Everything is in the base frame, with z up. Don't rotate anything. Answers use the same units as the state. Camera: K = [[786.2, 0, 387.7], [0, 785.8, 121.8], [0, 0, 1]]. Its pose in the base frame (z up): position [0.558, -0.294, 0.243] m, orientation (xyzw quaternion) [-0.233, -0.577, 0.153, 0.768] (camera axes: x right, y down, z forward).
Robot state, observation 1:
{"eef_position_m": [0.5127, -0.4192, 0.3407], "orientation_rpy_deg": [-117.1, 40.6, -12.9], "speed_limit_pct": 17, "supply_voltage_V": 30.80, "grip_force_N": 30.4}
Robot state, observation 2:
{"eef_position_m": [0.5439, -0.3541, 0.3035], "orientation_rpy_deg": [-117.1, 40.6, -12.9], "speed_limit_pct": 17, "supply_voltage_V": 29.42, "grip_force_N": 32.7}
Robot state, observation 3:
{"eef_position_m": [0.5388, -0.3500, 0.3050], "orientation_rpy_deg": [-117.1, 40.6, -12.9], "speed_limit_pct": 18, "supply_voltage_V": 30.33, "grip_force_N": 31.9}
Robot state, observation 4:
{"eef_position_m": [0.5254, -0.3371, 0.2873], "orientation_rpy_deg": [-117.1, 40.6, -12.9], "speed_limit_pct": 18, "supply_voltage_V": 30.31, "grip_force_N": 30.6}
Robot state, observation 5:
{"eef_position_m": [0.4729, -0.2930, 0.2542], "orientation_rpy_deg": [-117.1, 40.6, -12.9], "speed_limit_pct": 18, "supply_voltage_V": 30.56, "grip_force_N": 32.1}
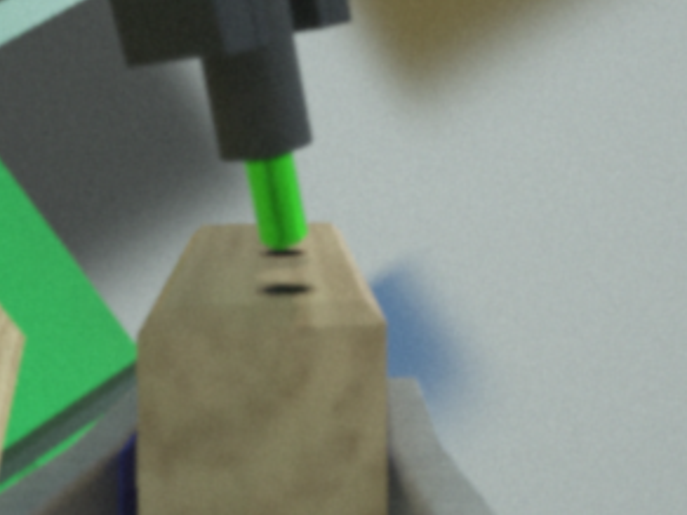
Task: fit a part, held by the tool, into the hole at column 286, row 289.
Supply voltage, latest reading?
30.56 V

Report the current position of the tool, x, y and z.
[0.4729, -0.2930, 0.2542]

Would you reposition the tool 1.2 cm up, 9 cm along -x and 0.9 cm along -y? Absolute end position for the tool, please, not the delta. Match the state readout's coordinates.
[0.3829, -0.3020, 0.2662]

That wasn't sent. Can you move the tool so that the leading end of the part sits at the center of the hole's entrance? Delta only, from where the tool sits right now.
[-0.0079, 0.0069, -0.0027]

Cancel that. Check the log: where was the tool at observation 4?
[0.5254, -0.3371, 0.2873]
